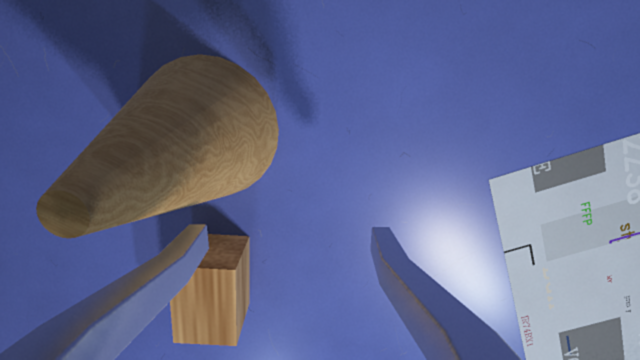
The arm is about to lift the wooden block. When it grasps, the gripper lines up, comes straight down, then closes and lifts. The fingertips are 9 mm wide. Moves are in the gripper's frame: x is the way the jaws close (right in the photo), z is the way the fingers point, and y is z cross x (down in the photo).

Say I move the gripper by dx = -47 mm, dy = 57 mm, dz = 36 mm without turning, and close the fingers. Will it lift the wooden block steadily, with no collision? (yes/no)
yes

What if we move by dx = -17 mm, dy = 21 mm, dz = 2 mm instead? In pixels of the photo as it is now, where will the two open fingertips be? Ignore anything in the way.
(168, 288) and (321, 290)
